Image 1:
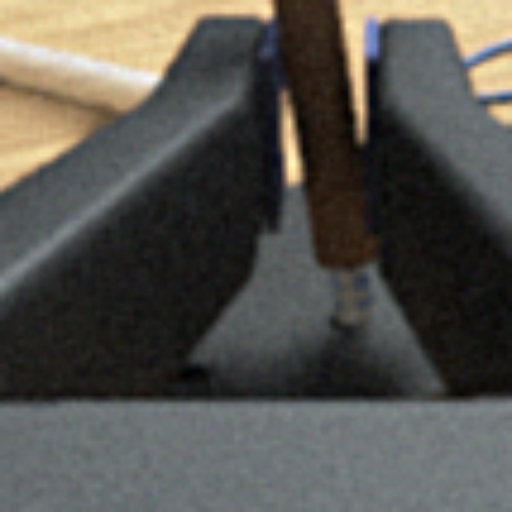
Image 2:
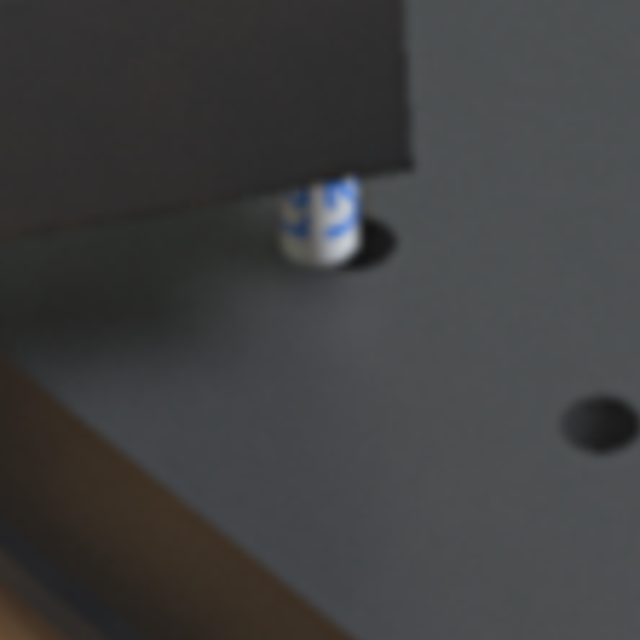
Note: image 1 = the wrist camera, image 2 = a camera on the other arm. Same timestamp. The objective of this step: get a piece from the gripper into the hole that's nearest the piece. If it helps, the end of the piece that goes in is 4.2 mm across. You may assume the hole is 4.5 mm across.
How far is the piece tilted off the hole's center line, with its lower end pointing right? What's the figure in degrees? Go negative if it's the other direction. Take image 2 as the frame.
-2
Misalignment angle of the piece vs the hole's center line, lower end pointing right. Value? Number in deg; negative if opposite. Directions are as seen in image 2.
-2
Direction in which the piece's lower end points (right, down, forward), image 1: [0.12, 0.93, 0.35]
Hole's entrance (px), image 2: [357, 243]
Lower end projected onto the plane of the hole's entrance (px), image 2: [319, 261]
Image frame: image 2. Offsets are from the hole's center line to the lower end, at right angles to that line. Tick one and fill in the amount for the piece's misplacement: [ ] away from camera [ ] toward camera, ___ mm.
Toward camera, 1.3 mm
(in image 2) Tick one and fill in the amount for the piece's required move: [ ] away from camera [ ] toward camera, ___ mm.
Away from camera, 1.3 mm
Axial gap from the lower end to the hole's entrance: 0.0014 m
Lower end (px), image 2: [318, 242]
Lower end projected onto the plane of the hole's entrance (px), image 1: [357, 328]
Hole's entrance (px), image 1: [347, 319]
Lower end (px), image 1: [356, 316]
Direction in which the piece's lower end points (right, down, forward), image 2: [0.01, 0.77, 0.64]
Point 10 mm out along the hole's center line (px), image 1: [343, 237]
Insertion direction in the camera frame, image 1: [0.02, 0.93, 0.38]
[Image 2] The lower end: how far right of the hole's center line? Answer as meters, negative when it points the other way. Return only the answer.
-0.0022
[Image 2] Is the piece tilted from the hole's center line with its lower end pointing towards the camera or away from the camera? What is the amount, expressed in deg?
Towards, 6 degrees
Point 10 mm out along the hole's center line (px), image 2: [349, 110]
